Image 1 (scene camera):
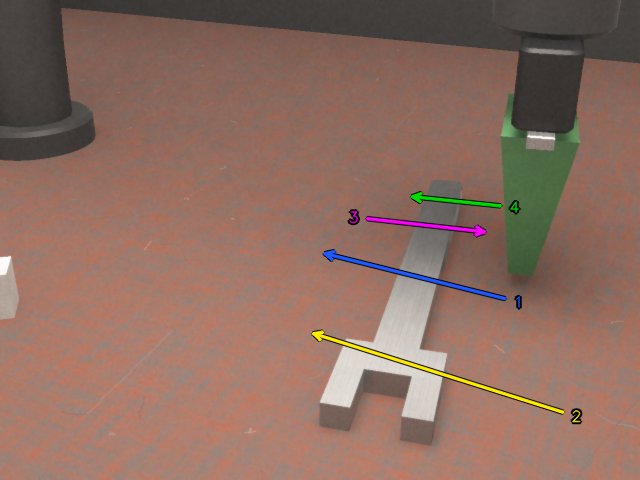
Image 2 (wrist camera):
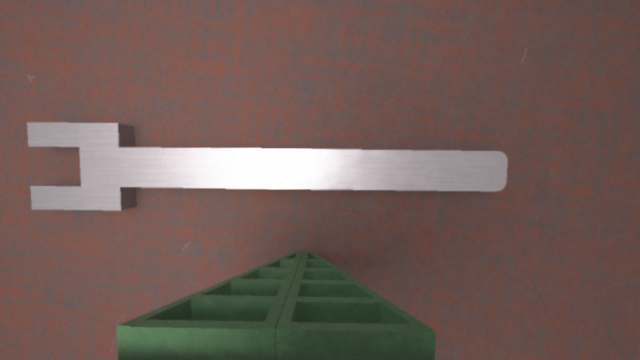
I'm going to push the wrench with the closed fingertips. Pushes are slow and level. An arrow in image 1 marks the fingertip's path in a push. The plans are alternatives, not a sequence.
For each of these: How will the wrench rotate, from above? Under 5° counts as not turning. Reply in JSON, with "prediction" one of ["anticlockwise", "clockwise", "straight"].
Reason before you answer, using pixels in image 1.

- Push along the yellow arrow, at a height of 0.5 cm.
Center of mass: (416, 287)
Path: (562, 412) to (313, 333)
Looking along the push, its line passes 6.1 cm left of the center of mass.
Pushing on the left turns it clockwise.
Answer: {"prediction": "clockwise"}

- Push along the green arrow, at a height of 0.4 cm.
Center of mass: (416, 287)
Path: (500, 205) to (412, 196)
Looking along the push, its line passes 11.7 cm right of the center of mass.
Pushing on the right turns it counterclockwise.
Answer: {"prediction": "anticlockwise"}

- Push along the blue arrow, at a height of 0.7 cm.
Center of mass: (416, 287)
Path: (504, 298) to (325, 253)
Looking along the push, its line passes 0.9 cm right of the center of mass.
Pushing on the right turns it counterclockwise.
Answer: {"prediction": "anticlockwise"}
